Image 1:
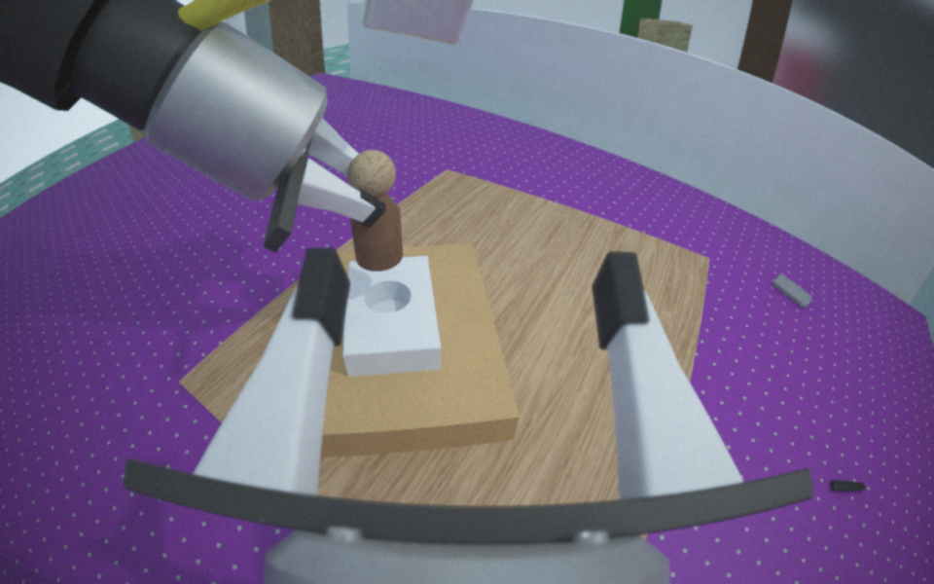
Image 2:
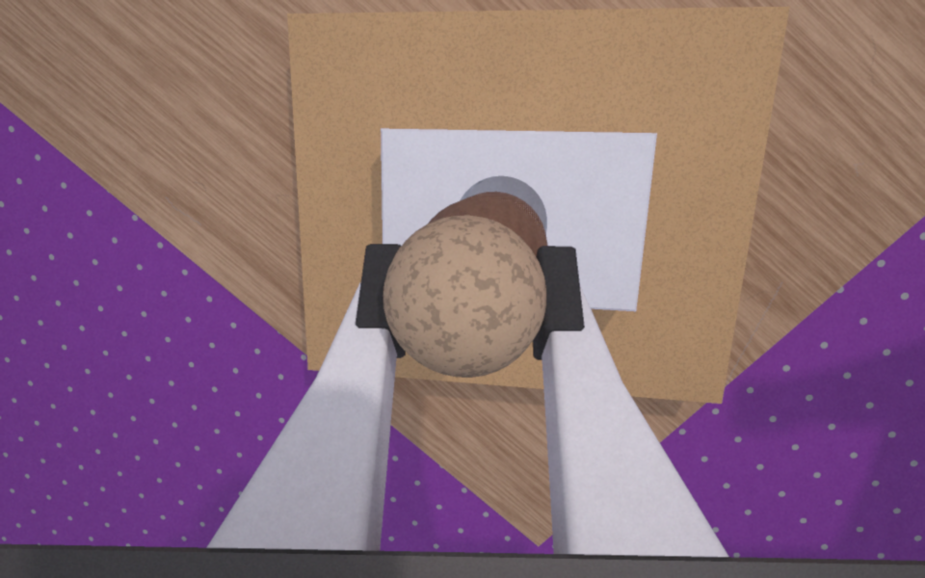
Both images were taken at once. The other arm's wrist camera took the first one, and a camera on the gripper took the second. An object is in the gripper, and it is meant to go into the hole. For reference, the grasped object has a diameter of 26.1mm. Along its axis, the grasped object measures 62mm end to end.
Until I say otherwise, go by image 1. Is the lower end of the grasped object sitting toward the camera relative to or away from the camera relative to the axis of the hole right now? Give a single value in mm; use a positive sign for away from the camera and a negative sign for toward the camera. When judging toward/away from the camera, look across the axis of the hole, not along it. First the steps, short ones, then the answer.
Leading end at [379, 257], hole at [387, 296]
Gap along the axis ≈ 29.5 mm
Pushed straight in, it lands at [383, 296]
Its miss has a component of 0.3 px toward the camera
Scale that way ≈ 1.14 px/mm
Offset = 0.3 / 1.14 = 0.3 mm
Answer: -0.3
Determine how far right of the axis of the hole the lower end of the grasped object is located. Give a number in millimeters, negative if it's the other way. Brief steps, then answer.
Leading end at [379, 257], hole at [387, 296]
Gap along the axis ≈ 29.5 mm
Pushed straight in, it lands at [383, 296]
Its miss has a component of 3.8 px left
Scale that way ≈ 1.69 px/mm
Offset = 3.8 / 1.69 = 2.2 mm
Answer: -2.2
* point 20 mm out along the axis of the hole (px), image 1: [384, 269]
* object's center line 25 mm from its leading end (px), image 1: [375, 218]
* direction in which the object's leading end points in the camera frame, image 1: [-0.04, 0.74, 0.67]
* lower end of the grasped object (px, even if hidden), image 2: [493, 245]
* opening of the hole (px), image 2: [500, 223]
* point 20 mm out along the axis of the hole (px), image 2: [495, 231]
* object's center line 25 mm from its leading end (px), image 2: [482, 264]
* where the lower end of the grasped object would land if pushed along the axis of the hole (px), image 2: [501, 231]
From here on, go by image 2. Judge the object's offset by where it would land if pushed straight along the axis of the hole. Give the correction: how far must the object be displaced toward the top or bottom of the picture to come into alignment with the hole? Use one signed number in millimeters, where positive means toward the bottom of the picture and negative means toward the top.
-2.2 mm
